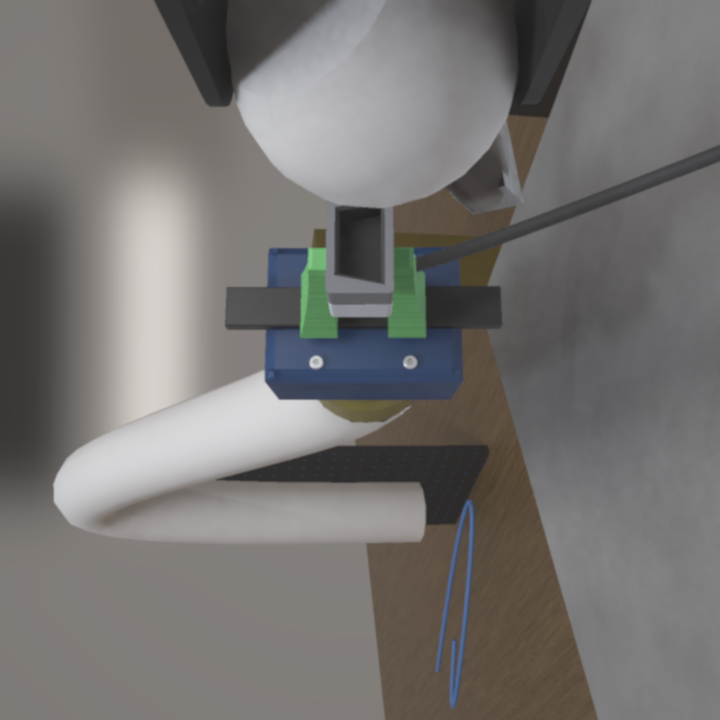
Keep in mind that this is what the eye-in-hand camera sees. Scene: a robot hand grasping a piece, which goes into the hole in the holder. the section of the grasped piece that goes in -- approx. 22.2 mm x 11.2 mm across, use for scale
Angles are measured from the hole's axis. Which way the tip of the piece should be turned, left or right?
It should be turned to the left.
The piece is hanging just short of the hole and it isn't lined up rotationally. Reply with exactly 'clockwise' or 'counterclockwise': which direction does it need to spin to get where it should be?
clockwise
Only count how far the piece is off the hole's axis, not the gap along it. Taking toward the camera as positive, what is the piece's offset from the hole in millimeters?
-5.1 mm
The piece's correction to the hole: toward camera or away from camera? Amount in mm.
Toward camera, 5.1 mm.
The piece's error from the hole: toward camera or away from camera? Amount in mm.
Away from camera, 5.1 mm.
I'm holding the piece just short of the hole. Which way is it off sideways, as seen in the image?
Right.
